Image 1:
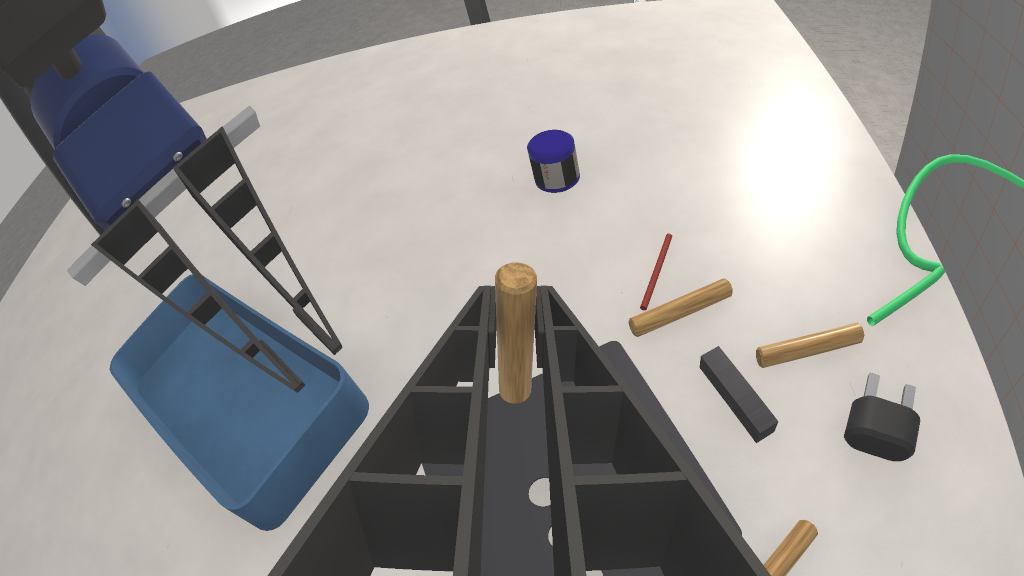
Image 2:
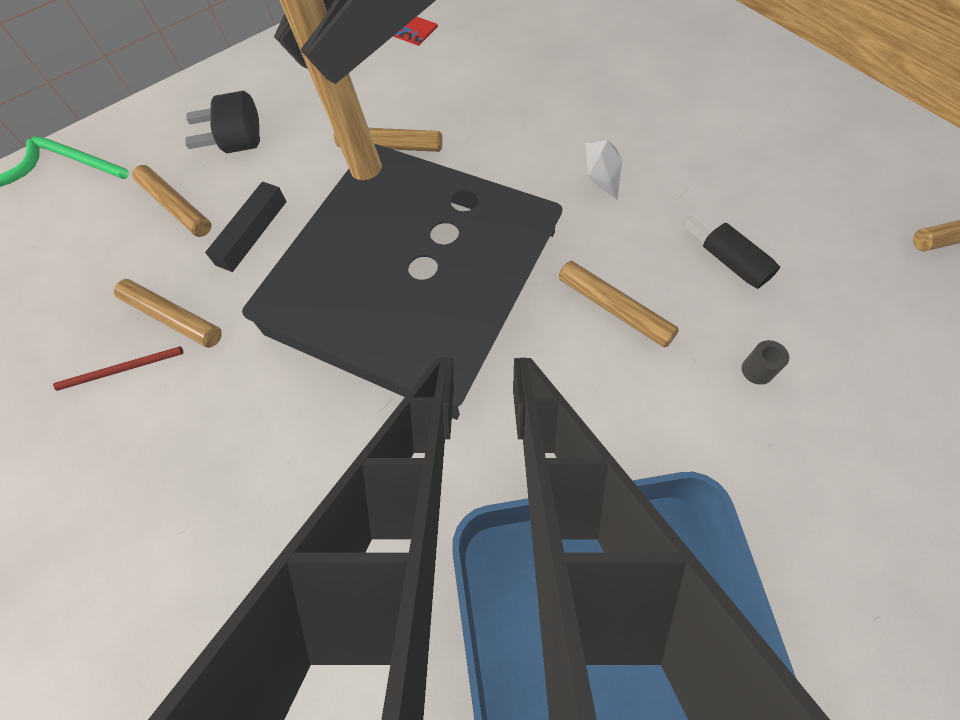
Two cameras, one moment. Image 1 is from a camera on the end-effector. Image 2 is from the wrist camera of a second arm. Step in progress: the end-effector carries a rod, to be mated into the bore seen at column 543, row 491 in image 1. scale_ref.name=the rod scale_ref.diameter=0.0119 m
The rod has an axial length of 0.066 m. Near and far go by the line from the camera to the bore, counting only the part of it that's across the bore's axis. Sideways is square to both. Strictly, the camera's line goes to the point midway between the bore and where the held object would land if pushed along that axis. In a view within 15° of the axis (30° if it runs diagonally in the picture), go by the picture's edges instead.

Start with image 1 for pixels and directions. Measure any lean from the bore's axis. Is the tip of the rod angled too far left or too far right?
Too far left
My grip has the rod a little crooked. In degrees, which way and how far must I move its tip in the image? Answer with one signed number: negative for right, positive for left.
-11°
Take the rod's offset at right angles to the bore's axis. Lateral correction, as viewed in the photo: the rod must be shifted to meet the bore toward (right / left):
Left
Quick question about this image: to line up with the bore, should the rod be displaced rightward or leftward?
It should be displaced leftward.
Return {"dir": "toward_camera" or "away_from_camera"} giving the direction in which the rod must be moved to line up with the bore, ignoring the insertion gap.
{"dir": "toward_camera"}
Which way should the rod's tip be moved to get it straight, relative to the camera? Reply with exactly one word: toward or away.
toward
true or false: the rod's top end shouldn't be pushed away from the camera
false
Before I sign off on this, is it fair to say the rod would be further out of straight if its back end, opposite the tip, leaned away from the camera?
No
